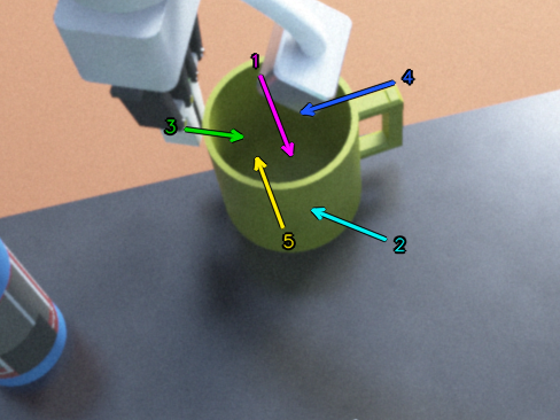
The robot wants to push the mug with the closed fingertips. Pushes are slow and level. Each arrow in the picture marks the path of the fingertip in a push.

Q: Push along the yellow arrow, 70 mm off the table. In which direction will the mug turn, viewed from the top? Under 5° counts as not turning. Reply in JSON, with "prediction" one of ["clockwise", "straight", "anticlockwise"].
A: {"prediction": "clockwise"}
